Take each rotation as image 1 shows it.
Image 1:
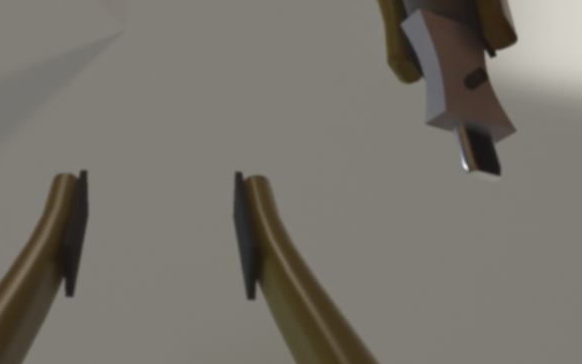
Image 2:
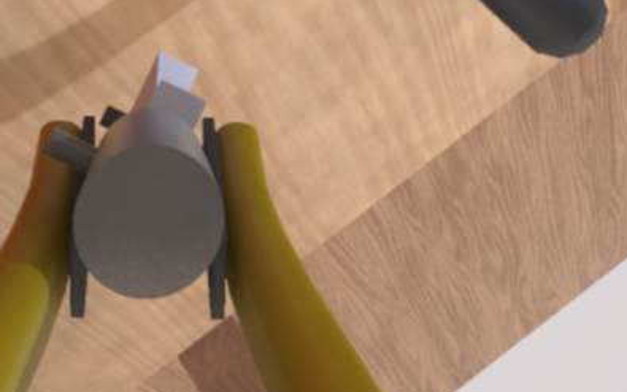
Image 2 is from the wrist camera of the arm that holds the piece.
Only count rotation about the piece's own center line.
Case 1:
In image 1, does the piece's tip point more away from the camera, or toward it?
Toward
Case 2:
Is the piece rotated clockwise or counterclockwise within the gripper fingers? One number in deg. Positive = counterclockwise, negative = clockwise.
25
